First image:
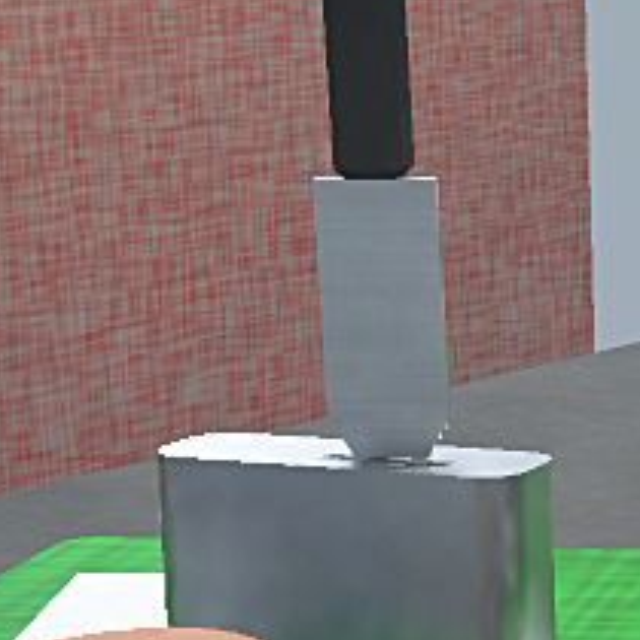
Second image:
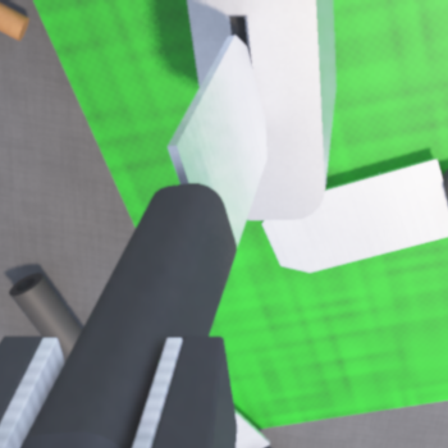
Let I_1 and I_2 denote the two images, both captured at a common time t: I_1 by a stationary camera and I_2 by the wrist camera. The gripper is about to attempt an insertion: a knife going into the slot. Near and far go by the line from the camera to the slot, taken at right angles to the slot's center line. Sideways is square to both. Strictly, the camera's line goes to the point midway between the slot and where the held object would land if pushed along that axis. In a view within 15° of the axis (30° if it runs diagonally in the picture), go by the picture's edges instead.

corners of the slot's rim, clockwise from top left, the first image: (322, 457), (331, 454), (450, 462), (443, 465)
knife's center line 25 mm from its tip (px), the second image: (233, 136)
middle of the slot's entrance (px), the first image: (386, 460)
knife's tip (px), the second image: (254, 85)
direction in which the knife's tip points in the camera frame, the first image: [0.03, 0.98, 0.20]
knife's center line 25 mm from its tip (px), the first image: (384, 333)
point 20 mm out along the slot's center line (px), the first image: (382, 360)
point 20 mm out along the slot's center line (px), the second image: (230, 125)
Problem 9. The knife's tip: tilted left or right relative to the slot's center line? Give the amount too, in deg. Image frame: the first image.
right, 1°
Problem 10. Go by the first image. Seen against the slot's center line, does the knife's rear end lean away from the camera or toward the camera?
toward
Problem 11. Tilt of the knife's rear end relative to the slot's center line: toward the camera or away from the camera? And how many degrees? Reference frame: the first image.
toward, 2°
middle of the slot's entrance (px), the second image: (244, 85)
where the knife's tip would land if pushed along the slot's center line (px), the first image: (391, 457)
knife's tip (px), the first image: (391, 456)
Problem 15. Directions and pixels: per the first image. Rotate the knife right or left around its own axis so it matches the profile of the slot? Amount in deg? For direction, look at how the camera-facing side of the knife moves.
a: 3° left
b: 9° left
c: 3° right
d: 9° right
b
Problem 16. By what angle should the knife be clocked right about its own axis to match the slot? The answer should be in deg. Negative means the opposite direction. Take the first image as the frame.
-9
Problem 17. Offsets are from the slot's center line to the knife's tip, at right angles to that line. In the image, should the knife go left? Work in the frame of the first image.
Yes
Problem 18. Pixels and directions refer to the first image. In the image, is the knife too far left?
No
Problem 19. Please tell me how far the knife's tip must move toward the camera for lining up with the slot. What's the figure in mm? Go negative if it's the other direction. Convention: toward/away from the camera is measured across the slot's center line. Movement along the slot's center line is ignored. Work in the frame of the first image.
2.0
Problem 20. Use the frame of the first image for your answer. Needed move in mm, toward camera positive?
2.0 mm
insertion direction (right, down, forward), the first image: [0.01, 0.99, 0.16]
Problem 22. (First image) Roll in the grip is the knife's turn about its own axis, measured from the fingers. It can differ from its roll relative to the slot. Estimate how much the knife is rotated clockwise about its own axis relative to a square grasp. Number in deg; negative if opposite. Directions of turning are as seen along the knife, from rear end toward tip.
-9
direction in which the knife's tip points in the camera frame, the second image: [0.05, -0.65, 0.76]
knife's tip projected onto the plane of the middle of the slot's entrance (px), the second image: (254, 84)
